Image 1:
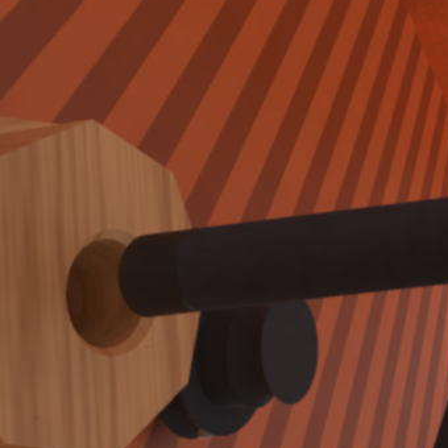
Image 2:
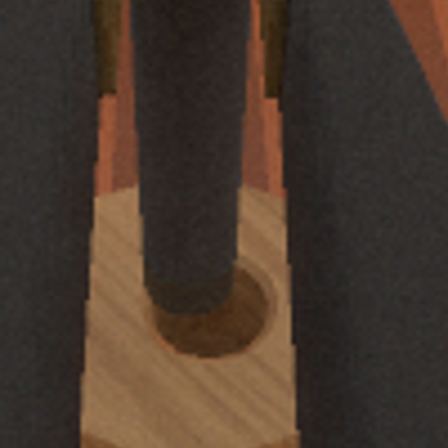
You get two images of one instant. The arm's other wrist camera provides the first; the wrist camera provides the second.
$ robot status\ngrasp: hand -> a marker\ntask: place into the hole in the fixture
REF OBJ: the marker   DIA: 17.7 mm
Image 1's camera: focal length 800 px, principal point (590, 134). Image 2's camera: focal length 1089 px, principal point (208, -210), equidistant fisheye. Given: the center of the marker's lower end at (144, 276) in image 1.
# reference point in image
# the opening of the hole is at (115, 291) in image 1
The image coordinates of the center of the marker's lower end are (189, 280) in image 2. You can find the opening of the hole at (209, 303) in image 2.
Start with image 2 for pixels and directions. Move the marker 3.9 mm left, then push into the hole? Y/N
No. That move goes the wrong way. Shift the marker 3.9 mm right. Then guide it straight in.
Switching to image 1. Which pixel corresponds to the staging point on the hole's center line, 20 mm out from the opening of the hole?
(199, 280)
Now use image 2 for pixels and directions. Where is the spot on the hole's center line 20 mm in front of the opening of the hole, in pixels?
(208, 251)
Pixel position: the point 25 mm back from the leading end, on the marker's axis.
(189, 209)
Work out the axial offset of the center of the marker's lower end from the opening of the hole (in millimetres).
9.3
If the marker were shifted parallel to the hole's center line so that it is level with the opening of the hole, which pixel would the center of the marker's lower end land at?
(190, 303)
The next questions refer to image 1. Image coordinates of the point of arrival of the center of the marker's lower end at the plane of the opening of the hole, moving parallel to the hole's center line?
(105, 281)
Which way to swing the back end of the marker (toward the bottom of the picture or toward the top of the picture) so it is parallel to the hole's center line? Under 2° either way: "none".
none
